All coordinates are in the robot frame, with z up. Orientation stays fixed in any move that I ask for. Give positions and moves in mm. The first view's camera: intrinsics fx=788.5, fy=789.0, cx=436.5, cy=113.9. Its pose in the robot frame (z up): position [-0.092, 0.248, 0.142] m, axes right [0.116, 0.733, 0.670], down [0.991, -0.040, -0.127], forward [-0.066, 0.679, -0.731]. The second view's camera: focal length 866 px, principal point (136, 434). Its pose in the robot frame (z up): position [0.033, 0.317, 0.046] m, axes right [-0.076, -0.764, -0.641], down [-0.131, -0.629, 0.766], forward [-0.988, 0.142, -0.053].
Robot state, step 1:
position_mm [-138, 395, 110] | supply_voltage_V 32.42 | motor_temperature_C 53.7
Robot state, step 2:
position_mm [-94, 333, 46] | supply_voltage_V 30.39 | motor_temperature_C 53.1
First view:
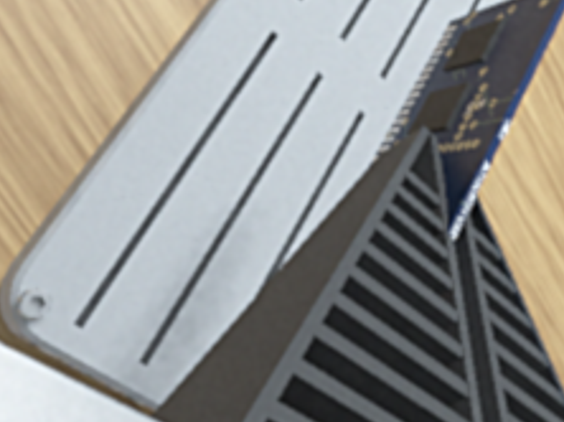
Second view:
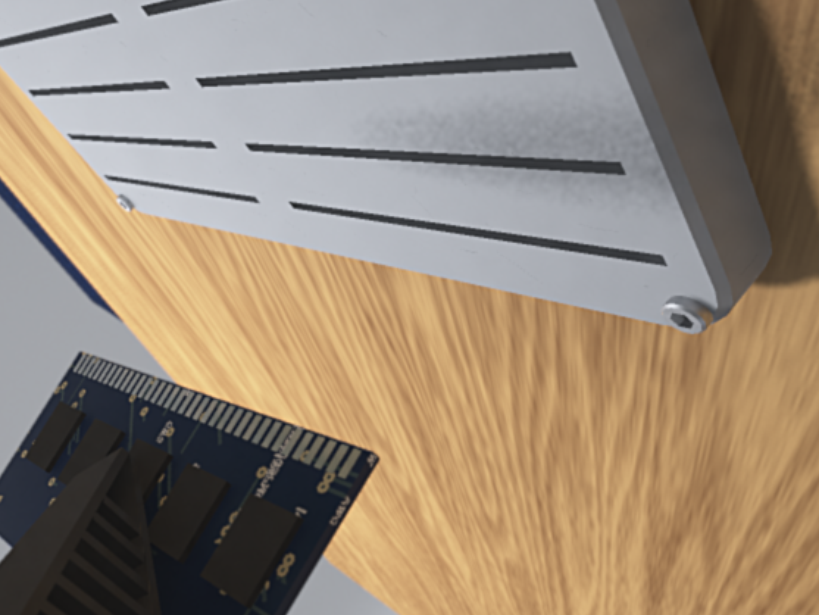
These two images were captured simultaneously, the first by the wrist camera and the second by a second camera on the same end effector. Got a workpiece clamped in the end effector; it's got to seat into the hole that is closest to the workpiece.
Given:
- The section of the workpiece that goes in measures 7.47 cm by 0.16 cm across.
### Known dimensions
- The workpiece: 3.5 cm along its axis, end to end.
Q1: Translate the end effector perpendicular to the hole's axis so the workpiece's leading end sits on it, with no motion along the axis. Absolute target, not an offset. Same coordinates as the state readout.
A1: [-92, 333, 46]

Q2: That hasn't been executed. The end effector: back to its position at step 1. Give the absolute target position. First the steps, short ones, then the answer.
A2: Now at [-94, 333, 46]
Move by [-44, 62, 64]
x: -94 - 44 = -138
y: 333 + 62 = 395
z: 46 + 64 = 110
Final answer: [-138, 395, 110]
